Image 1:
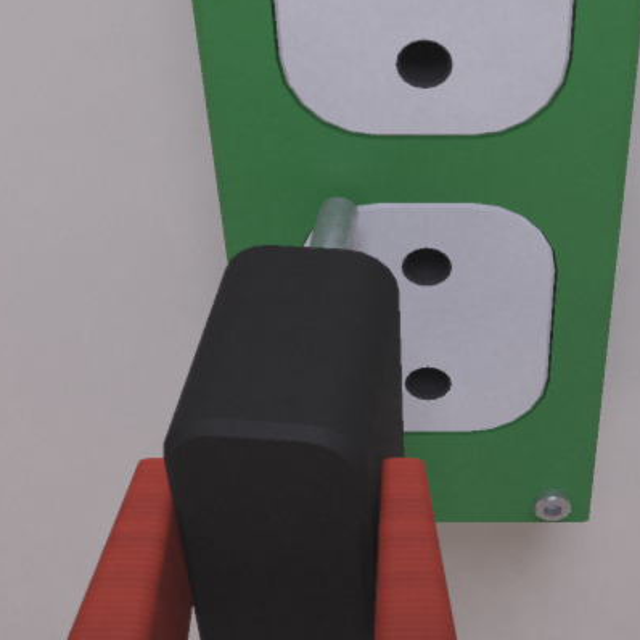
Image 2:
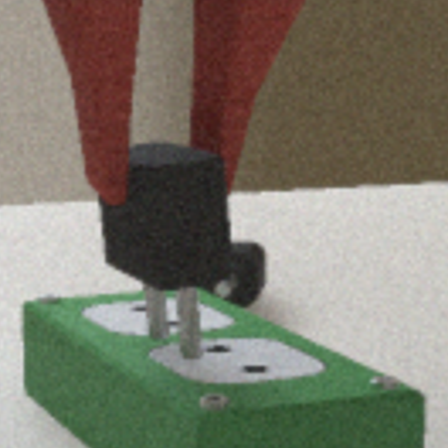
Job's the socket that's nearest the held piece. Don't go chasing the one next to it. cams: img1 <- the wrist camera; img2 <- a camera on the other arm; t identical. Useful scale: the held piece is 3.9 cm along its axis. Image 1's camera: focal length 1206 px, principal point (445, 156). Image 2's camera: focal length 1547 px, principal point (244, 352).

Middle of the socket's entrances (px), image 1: (427, 327)
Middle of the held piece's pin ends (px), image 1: (344, 275)
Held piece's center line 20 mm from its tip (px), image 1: (313, 406)
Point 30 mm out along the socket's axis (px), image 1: (423, 537)
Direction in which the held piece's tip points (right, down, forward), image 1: [0.08, -0.58, 0.81]
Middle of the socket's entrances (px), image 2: (236, 358)
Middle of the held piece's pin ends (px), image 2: (175, 347)
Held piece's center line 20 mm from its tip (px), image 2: (166, 250)
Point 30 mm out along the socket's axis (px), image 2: (235, 208)
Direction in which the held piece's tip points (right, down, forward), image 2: [0.08, 0.96, 0.26]
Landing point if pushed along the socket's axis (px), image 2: (175, 353)
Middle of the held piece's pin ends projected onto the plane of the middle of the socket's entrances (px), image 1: (344, 268)
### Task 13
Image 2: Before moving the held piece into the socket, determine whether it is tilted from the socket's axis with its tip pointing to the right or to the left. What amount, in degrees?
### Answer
4 degrees right
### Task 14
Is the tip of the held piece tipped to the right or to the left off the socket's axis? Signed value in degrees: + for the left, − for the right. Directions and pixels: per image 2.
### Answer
-4
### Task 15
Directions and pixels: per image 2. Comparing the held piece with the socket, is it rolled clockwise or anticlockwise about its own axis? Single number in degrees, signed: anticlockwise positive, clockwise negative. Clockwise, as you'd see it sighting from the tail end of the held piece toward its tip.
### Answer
0
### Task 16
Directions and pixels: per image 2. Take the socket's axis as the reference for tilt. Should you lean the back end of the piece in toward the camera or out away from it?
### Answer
away
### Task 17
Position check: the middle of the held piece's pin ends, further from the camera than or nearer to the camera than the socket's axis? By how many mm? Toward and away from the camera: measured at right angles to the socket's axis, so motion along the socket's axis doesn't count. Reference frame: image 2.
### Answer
5.2 mm further
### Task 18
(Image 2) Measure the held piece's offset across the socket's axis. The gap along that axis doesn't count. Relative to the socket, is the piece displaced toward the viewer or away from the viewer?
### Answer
Away from the viewer
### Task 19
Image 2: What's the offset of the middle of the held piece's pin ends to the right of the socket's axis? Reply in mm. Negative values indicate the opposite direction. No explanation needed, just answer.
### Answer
-12.2
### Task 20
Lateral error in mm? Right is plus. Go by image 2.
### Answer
-12.2 mm
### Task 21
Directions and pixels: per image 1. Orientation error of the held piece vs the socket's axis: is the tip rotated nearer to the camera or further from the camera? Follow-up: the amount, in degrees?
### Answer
0 degrees
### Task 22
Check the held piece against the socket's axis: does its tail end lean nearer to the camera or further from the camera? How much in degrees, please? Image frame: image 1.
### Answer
0 degrees
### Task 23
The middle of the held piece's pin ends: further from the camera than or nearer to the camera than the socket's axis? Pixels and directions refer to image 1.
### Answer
Nearer
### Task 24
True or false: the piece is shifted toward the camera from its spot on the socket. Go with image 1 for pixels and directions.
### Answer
True
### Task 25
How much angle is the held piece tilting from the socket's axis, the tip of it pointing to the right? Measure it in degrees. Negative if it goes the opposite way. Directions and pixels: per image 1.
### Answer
5
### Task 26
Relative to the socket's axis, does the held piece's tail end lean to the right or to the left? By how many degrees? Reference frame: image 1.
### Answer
5 degrees left
